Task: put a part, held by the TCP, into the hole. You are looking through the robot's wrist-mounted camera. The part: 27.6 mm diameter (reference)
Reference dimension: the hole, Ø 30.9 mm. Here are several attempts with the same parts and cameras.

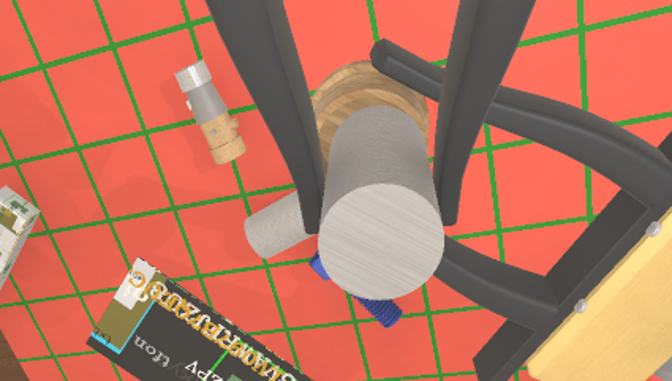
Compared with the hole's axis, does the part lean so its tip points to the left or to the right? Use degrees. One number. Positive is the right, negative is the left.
0

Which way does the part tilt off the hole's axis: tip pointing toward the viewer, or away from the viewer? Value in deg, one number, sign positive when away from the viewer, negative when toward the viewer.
5
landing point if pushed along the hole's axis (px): (377, 152)

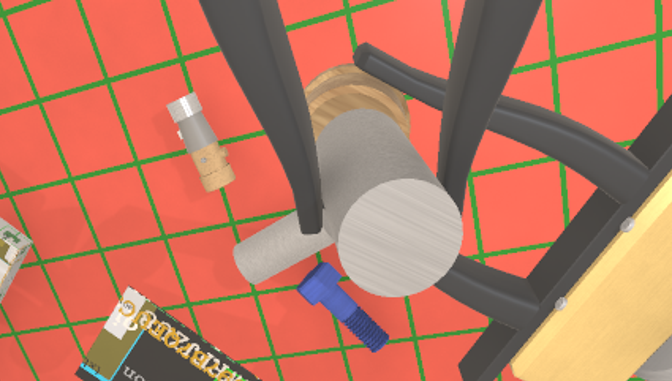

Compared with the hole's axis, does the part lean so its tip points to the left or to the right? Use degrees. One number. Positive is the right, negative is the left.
-7

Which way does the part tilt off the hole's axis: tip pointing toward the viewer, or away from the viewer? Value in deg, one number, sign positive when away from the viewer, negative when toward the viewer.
1

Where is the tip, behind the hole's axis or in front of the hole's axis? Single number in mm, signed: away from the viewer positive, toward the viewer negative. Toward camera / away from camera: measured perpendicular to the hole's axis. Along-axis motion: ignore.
-0.2
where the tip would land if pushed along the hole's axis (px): (359, 145)

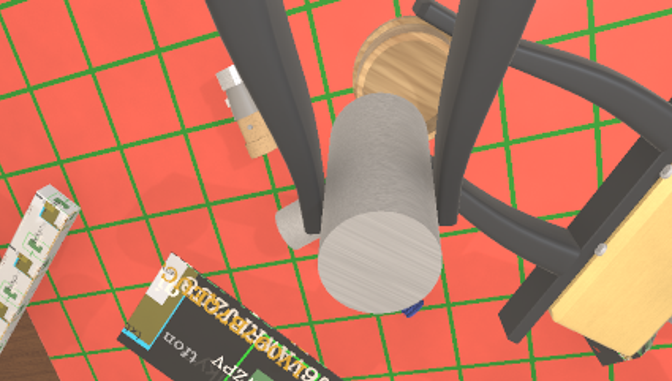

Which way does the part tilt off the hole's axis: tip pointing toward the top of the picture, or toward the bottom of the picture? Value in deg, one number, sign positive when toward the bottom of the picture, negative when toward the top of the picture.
-9

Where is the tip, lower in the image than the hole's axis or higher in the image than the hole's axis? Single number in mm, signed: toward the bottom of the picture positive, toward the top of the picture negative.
3.7
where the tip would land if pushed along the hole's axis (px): (376, 102)

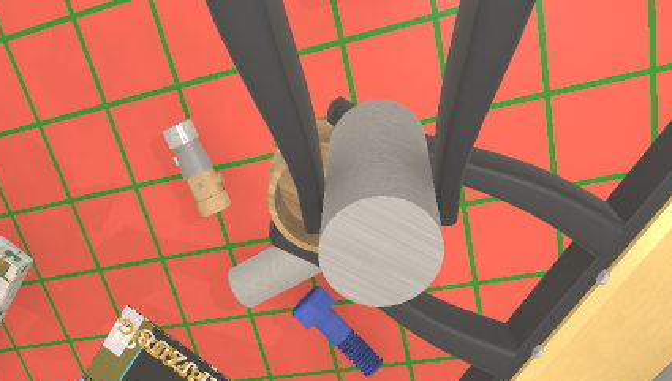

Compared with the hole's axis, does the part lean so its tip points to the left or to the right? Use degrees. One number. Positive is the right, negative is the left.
0

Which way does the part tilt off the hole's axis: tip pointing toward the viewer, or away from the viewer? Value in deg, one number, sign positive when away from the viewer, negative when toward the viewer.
-4

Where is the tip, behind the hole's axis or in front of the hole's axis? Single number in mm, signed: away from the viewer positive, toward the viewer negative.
-17.7
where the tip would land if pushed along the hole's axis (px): (377, 144)

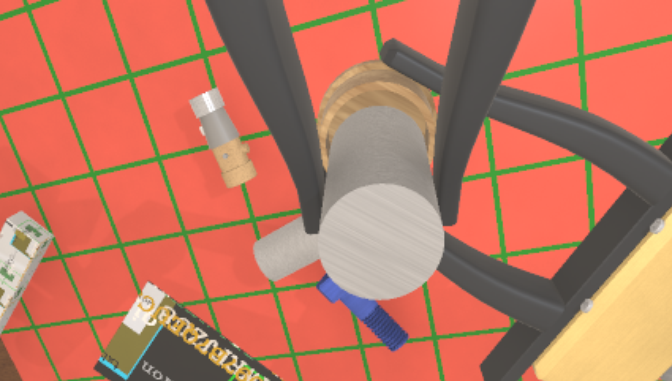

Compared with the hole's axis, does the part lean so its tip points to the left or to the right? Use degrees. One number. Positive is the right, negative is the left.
0

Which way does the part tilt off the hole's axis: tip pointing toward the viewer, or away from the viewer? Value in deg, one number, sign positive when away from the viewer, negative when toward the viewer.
0

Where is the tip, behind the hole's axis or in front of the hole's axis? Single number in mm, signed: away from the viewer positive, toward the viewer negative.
0.0
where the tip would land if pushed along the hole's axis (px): (377, 144)

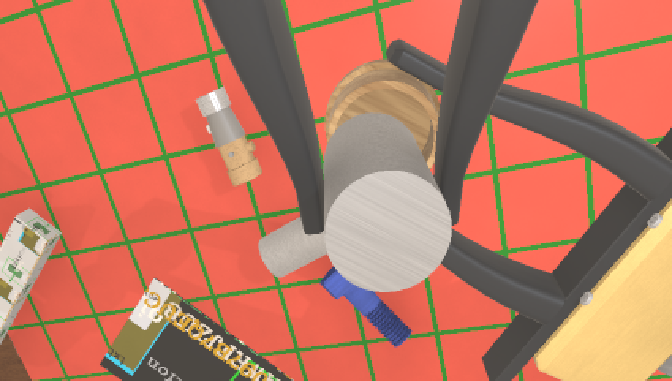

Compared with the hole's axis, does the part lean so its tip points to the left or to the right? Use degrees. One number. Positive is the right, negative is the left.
-3

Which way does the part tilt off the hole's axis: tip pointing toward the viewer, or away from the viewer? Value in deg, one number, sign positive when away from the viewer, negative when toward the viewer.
4

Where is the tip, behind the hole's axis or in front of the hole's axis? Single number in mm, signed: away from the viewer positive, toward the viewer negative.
0.3
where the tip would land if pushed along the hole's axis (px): (370, 143)

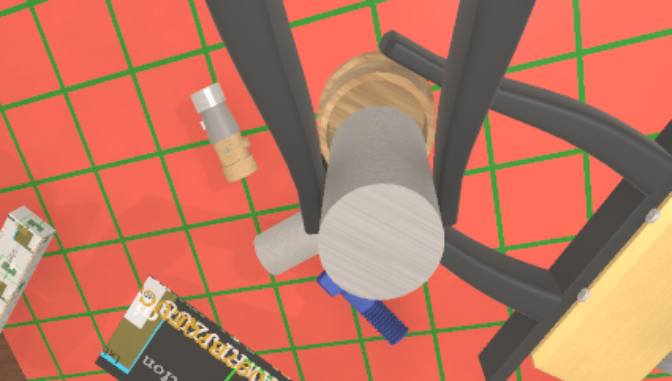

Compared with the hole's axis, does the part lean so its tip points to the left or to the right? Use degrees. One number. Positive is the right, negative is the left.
0

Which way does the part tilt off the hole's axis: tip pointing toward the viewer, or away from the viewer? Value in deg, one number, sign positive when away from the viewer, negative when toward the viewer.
0

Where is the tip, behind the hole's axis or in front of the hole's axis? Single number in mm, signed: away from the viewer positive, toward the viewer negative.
1.4
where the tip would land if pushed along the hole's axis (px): (376, 138)

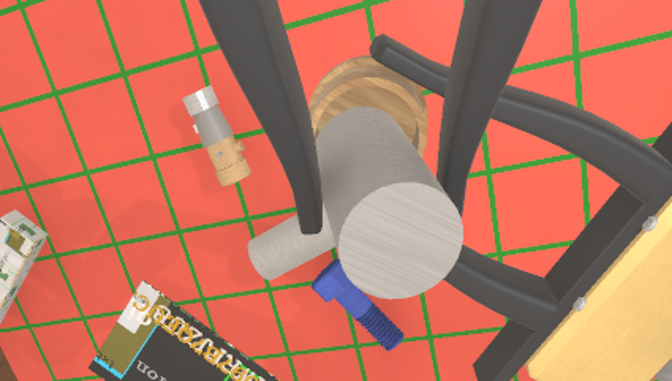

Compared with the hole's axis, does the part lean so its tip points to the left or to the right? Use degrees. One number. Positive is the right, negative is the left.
-9

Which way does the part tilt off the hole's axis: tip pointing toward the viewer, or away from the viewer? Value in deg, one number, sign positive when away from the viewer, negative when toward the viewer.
0

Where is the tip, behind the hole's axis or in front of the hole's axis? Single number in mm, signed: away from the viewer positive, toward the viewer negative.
1.7
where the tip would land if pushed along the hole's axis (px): (360, 146)
